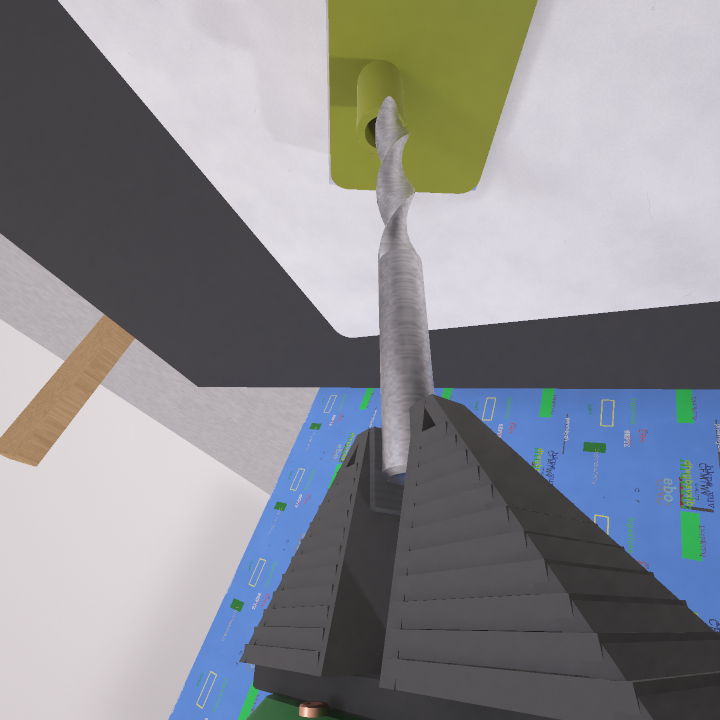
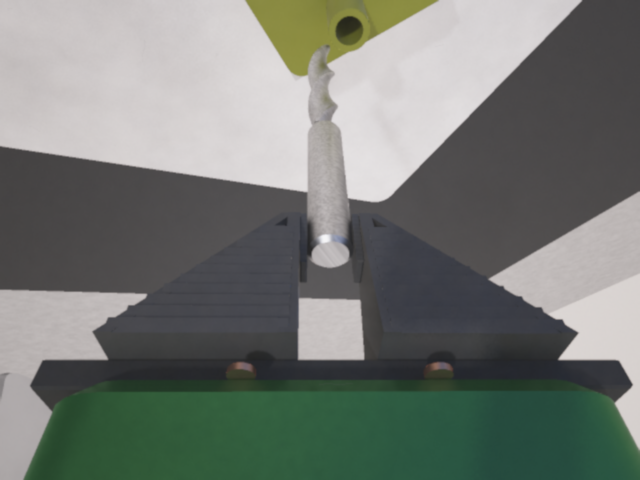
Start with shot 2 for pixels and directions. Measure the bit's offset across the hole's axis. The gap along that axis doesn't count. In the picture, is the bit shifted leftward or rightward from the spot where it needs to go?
It's shifted leftward.
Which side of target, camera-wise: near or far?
Far.
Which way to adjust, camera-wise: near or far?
Near.
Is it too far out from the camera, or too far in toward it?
Too far out from the camera, 4 mm.
